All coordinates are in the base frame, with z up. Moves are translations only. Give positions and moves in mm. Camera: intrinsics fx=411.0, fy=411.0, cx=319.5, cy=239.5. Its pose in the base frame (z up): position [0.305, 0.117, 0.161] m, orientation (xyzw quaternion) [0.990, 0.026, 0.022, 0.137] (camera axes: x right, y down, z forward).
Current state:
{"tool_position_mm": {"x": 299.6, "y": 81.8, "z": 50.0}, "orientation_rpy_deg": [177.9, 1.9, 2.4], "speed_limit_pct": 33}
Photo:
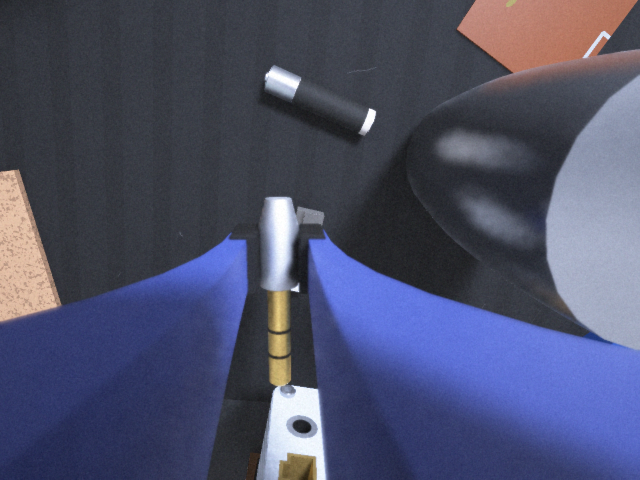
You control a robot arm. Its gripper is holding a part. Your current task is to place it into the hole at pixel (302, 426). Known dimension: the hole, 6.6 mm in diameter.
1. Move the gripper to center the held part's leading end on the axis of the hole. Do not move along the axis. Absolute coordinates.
{"x": 310.6, "y": 80.3, "z": 37.3}
